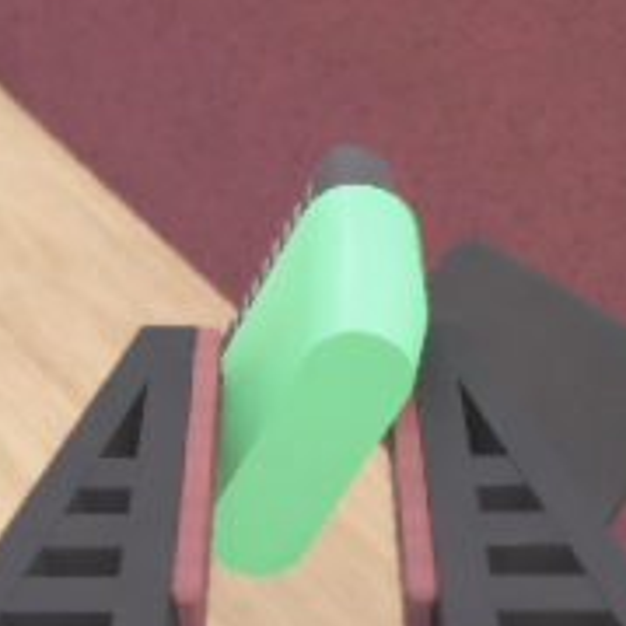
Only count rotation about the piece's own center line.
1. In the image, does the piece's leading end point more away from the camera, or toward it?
away
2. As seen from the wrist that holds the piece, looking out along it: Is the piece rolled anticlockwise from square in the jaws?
no
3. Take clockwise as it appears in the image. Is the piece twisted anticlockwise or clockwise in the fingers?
clockwise
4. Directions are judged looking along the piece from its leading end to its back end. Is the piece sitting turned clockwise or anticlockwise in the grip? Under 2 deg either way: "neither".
anticlockwise
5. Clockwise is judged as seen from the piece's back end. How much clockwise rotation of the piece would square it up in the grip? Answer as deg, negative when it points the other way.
-27
